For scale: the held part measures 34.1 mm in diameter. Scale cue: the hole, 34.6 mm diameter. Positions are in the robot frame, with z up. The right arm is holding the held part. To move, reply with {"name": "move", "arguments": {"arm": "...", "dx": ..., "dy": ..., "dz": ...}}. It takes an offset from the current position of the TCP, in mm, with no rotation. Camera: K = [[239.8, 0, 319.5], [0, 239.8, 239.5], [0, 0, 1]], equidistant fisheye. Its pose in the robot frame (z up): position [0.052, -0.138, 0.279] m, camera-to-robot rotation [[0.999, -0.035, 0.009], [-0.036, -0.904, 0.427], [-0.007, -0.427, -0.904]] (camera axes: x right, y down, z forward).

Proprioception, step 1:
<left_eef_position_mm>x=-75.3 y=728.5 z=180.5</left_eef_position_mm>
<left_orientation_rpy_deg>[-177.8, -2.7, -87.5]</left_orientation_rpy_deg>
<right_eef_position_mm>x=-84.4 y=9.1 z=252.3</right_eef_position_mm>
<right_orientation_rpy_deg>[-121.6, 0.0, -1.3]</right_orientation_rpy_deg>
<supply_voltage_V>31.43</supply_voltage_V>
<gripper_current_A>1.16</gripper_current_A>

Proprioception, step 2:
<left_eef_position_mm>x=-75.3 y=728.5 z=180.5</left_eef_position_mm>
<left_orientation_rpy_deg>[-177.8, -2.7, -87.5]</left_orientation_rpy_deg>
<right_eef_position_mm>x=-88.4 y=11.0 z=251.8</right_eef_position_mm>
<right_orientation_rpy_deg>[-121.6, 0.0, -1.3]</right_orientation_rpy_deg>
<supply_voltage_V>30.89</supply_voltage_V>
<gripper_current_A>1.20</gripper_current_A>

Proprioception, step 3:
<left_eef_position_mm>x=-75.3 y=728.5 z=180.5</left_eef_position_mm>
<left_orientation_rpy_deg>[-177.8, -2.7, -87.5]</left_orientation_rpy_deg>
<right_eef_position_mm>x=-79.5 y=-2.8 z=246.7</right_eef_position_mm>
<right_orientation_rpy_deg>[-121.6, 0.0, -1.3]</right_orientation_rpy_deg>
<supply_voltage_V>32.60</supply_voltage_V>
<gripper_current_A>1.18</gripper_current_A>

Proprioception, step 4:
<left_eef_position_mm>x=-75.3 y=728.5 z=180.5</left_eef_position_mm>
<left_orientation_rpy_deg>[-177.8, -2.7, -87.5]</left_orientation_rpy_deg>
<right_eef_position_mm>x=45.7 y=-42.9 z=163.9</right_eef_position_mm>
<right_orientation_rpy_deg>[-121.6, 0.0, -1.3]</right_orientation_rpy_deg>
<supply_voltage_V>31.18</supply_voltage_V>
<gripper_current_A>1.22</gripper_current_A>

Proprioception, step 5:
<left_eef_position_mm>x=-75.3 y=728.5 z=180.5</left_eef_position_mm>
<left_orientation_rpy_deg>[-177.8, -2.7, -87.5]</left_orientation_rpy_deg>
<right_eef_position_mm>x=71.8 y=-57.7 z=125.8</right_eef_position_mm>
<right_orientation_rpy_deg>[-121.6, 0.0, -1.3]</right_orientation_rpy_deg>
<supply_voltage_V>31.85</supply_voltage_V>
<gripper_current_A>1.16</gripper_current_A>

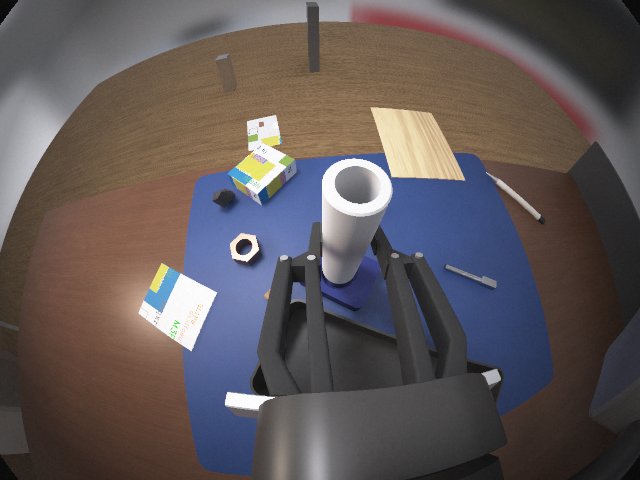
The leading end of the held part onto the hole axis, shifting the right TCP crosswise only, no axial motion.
{"name": "move", "arguments": {"arm": "right", "dx": 0.0, "dy": -1.4, "dz": 0.0}}
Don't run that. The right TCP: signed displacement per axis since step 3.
x=151.3 y=-54.9 z=-120.9
